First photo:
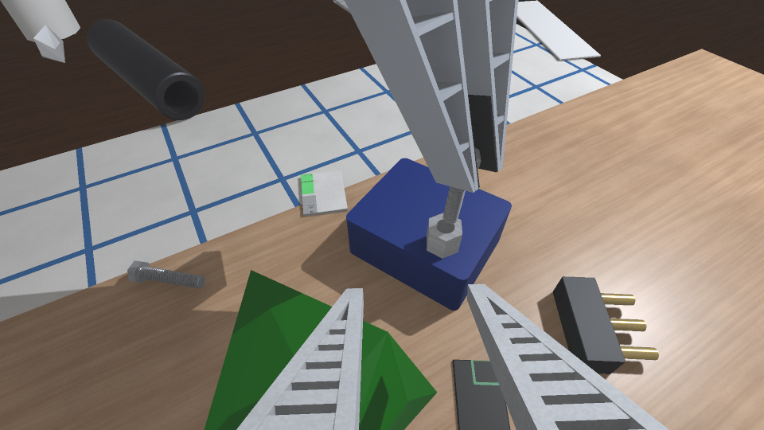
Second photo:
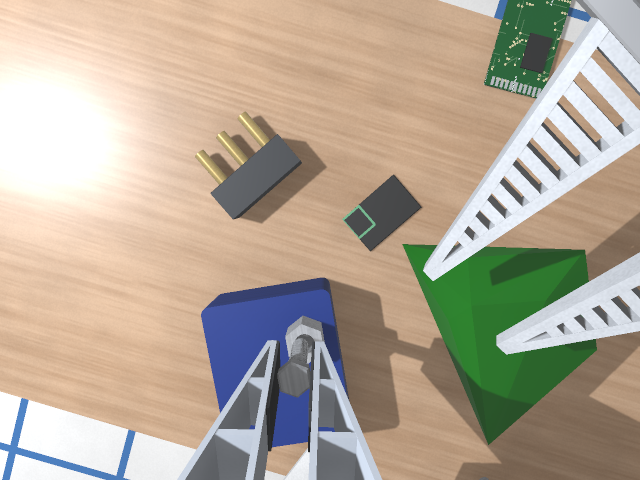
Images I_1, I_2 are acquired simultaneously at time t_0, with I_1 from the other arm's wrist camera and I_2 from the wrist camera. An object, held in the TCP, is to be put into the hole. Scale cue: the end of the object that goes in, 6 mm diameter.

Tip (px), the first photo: (450, 218)
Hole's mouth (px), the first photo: (445, 226)
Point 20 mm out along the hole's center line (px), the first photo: (452, 191)
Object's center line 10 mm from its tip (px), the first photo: (454, 201)
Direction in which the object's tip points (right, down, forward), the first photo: [-0.02, 0.64, 0.77]
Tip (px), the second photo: (300, 345)
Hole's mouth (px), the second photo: (304, 344)
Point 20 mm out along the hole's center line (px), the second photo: (301, 363)
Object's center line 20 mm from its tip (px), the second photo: (297, 364)
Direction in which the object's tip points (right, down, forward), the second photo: [0.01, -0.07, 1.00]
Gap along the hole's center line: 4.4 mm
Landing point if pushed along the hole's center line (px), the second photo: (301, 342)
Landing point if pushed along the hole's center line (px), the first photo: (448, 225)
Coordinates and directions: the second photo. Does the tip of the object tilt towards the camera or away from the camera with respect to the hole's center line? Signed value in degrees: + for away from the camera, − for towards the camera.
+2
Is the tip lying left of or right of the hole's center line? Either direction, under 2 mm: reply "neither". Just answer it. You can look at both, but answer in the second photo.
neither
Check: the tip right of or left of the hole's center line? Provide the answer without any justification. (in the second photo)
Left
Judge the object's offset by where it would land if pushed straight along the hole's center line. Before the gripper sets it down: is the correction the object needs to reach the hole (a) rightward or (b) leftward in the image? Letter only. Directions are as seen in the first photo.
b
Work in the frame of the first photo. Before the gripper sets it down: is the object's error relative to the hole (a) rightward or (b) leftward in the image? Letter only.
a
